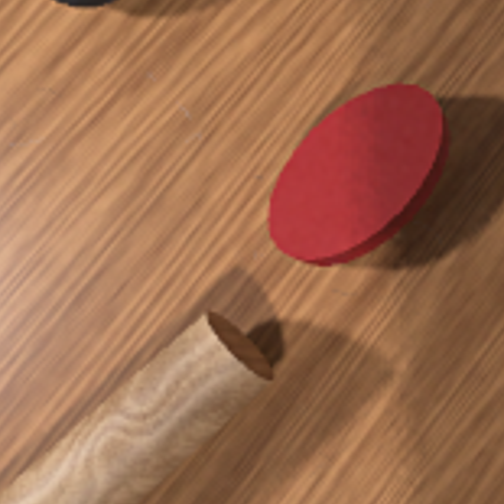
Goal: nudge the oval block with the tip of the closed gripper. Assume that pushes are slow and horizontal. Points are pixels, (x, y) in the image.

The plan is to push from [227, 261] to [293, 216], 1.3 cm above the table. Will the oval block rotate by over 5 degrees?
No
